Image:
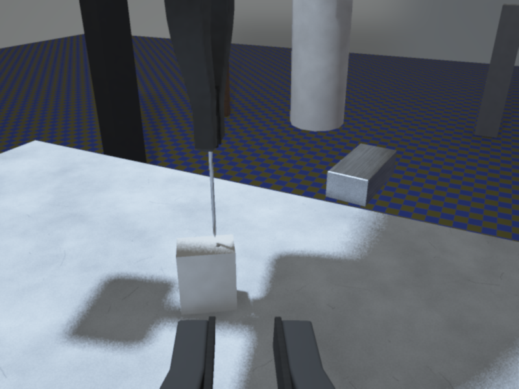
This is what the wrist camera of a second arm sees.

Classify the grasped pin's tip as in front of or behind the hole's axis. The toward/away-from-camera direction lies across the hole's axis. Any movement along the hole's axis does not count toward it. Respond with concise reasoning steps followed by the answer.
Tip at (214, 237), hole at (218, 245)
Gap along the axis ≈ 3.6 mm
Pushed straight in, it lands at (215, 243)
Its miss has a component of 2.8 px away from the viewer
Scale that way ≈ 0.99 px/mm
Offset = 2.8 / 0.99 = 2.8 mm
So: Behind

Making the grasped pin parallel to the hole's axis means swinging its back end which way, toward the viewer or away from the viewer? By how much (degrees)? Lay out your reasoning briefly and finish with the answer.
If it were straight, the grasped pin would be seen about 58° from end-on
It's seen about 56° from end-on
Its back end leans 58 - 56 = 2° toward the viewer, so its tip points away from the viewer
So: Away, 2°
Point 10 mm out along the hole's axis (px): (217, 230)
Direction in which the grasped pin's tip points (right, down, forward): [0.00, 0.87, 0.49]
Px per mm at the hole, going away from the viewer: 1.0
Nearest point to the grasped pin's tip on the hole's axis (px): (217, 240)
